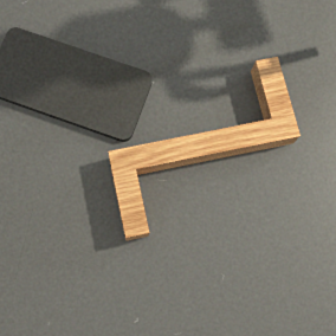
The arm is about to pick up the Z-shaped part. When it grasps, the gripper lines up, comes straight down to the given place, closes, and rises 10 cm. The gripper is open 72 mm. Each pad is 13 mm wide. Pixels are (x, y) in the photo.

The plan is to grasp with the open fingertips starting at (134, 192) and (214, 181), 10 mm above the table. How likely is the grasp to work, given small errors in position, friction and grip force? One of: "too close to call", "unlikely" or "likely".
unlikely
